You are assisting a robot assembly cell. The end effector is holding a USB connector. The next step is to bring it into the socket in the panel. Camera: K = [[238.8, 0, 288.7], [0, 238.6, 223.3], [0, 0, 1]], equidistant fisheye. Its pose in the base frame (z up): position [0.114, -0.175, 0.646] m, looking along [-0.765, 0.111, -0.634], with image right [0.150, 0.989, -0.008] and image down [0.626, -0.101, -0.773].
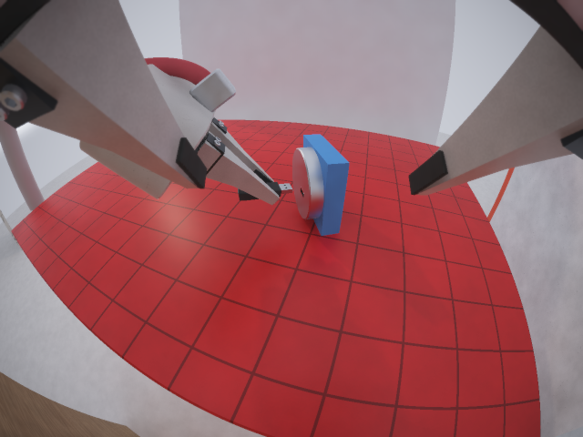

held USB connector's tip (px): [290, 187]
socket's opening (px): [302, 192]
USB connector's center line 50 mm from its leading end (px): [240, 193]
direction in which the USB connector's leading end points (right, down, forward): [0.96, -0.13, 0.26]
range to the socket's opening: 24.8 cm
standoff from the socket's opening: 13 mm
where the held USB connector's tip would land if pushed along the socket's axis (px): [303, 186]
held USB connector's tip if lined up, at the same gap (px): [289, 193]

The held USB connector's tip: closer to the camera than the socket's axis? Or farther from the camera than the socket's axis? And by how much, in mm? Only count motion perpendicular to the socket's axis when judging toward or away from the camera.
Unclear from this view: somewhere between 22 mm closer and 3 mm closer. I'd look again from closer, or from another side.

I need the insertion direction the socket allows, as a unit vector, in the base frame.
[-0.05, 1.00, 0.00]

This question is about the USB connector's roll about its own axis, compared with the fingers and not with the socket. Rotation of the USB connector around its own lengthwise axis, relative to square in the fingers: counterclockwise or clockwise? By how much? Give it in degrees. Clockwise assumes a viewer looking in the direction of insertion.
Hard to tell from this view: probably between 19 degrees clockwise and 20 degrees counterclockwise. I'd look again from closer, or from another side.

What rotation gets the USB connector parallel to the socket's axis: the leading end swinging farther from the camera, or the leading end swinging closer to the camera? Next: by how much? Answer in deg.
closer, 6 degrees

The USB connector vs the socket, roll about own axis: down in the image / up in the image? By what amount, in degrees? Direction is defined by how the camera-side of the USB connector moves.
Can't tell exactly from this view: probably between 16 degrees up and 22 degrees down. A closer look or another angle would help.

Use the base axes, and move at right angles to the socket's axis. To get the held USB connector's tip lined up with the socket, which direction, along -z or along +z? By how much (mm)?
-z, 10 mm

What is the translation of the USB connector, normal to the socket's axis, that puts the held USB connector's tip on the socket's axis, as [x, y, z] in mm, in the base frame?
[-5.0, -0.3, -10.1]

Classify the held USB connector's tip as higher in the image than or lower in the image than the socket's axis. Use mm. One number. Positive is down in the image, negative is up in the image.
-6

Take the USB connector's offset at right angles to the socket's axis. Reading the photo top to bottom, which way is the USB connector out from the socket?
Toward the top

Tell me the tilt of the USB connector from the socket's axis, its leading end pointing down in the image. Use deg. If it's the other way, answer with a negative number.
1

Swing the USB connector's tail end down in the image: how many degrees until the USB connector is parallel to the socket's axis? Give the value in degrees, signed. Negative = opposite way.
1
